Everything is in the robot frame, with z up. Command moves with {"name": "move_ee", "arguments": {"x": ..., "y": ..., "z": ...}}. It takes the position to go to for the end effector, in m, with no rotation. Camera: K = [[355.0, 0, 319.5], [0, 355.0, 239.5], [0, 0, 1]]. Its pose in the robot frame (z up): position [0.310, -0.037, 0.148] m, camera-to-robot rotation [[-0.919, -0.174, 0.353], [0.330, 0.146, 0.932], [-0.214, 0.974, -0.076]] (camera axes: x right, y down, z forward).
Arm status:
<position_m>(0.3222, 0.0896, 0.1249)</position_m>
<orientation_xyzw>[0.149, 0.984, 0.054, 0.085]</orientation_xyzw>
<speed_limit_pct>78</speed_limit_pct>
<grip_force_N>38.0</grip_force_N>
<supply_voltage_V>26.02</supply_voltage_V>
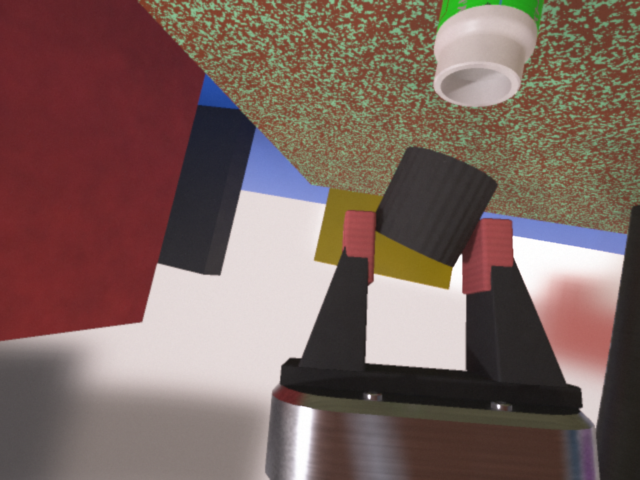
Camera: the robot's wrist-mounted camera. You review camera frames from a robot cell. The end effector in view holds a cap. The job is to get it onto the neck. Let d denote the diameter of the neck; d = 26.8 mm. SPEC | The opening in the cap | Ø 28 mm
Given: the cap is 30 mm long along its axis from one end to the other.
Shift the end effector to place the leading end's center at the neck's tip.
{"name": "move_ee", "arguments": {"x": 0.3193, "y": 0.0852, "z": 0.0985}}
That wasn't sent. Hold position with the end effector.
{"name": "move_ee", "arguments": {"x": 0.3222, "y": 0.0896, "z": 0.1249}}
